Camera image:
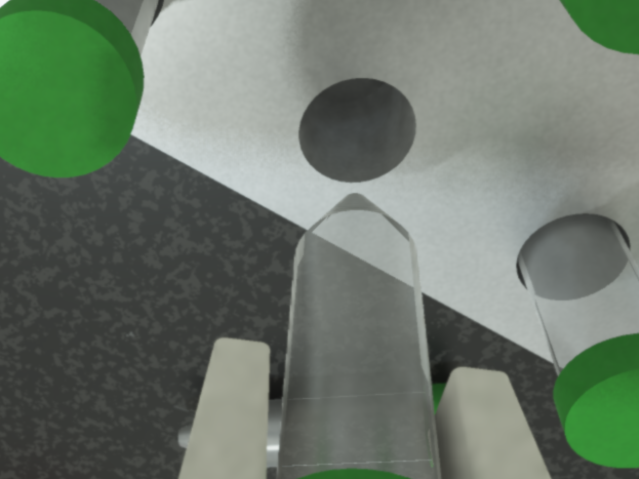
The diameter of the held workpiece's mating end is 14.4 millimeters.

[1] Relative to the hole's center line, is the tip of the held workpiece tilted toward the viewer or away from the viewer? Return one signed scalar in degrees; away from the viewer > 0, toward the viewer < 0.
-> 1.1
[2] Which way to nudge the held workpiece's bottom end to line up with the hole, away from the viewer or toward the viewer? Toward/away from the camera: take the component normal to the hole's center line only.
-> Toward
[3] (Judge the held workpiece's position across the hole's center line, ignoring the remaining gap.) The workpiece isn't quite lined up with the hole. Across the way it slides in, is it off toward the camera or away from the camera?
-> away
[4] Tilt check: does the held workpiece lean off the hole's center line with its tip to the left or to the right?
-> Right
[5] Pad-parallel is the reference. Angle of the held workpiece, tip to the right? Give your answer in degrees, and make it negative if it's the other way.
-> 3.2
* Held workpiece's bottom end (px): [354, 204]
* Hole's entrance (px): [356, 132]
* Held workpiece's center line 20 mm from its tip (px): [355, 297]
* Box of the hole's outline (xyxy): [298, 78, 416, 182]
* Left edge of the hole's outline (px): [299, 142]
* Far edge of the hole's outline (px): [362, 182]
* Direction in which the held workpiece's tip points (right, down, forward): [0.16, -0.63, 0.76]
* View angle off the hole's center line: 27.8°
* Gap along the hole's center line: 11 mm
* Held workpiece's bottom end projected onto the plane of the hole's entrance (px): [349, 162]
